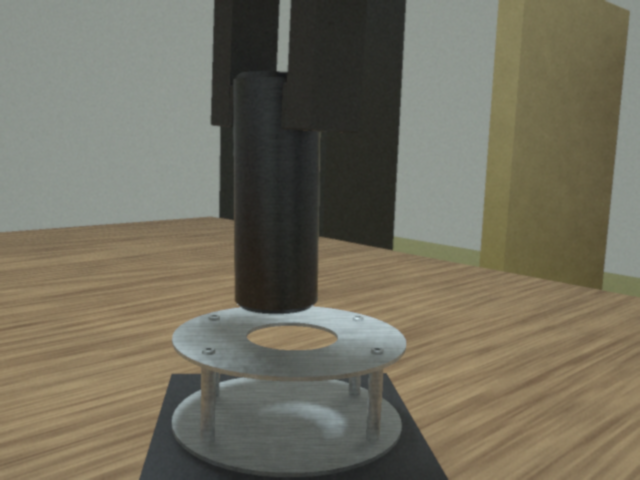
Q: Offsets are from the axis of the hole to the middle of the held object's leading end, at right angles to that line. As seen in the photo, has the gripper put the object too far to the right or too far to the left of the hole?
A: It has put it too far to the left.
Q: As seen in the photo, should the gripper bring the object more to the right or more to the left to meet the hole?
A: It should bring it more to the right.
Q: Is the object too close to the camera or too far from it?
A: Too close
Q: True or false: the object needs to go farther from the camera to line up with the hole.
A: True
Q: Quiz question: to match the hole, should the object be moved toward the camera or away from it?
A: Away from it
